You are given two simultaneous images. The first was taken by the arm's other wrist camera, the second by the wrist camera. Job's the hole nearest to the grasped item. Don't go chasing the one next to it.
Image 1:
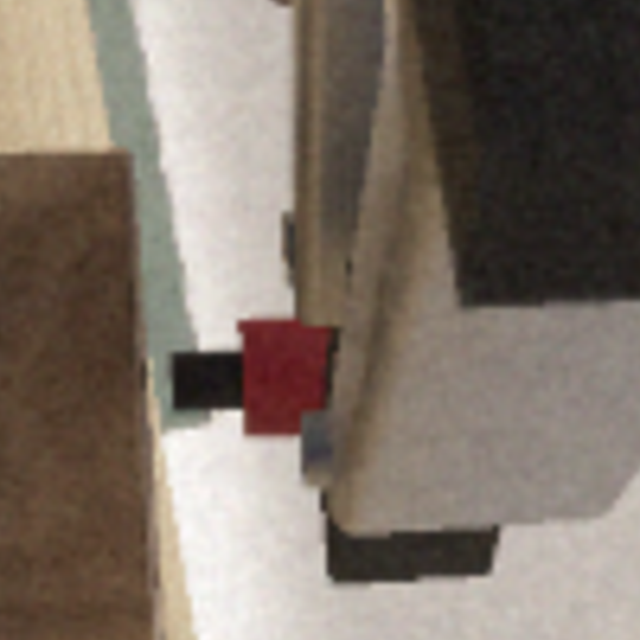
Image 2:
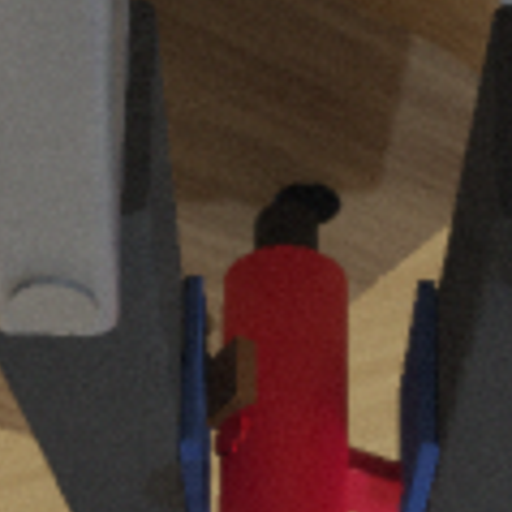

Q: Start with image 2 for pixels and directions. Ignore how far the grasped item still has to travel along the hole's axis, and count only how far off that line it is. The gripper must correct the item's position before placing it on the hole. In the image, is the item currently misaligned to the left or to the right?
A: To the left

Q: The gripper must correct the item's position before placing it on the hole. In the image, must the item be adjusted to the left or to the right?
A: To the right

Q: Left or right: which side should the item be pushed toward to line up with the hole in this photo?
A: right

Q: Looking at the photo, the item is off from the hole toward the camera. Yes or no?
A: Yes

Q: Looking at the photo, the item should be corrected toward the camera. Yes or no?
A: No
